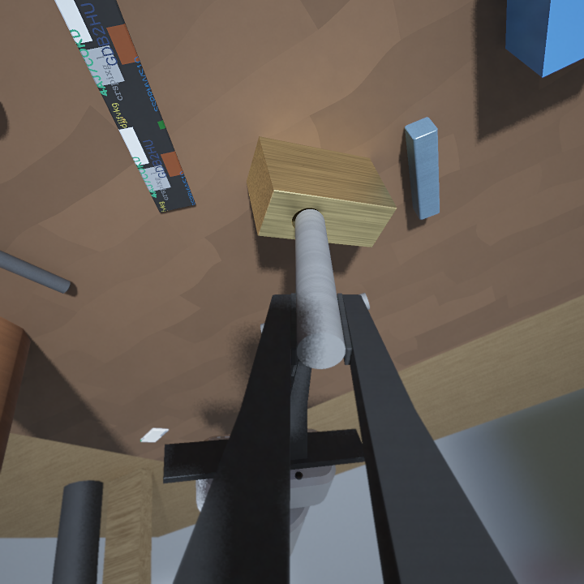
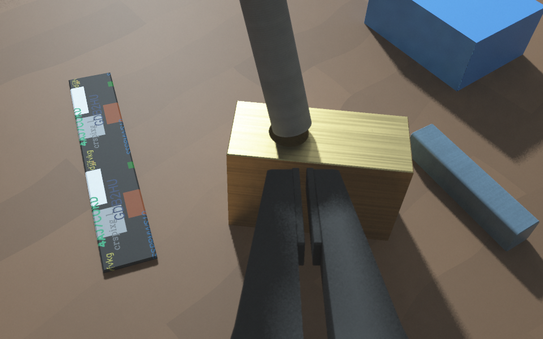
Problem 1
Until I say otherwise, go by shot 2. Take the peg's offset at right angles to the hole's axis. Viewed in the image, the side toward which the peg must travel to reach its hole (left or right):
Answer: Left
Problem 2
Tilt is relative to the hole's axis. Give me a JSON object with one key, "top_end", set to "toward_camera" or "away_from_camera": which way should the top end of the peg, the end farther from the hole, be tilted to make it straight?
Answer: {"top_end": "toward_camera"}
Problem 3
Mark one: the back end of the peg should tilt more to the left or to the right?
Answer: right
